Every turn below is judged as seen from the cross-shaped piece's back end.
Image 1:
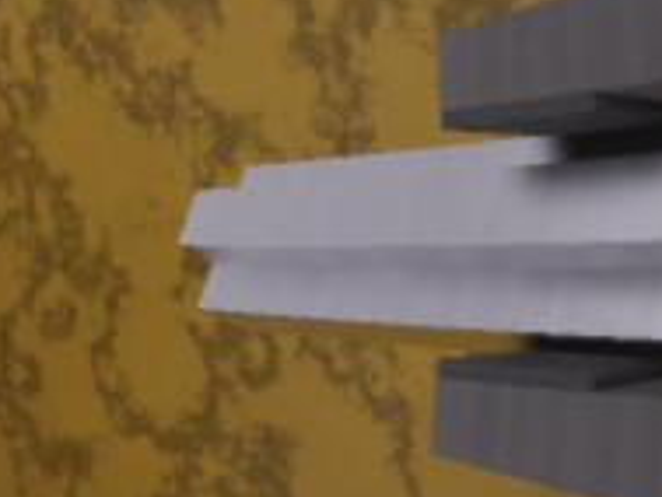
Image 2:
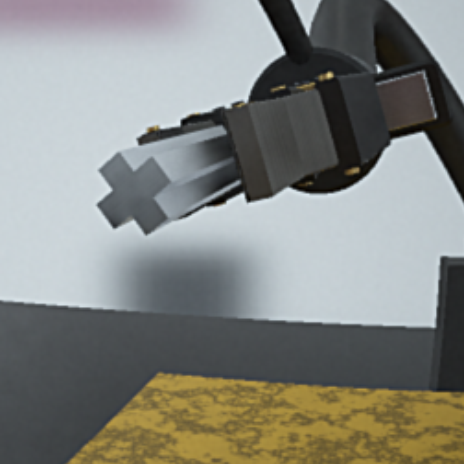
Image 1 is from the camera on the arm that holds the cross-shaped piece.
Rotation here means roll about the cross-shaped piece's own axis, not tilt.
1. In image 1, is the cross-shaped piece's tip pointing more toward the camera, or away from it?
Away
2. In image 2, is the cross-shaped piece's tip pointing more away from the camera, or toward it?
Toward
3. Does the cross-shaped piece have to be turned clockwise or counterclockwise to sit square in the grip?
Counterclockwise
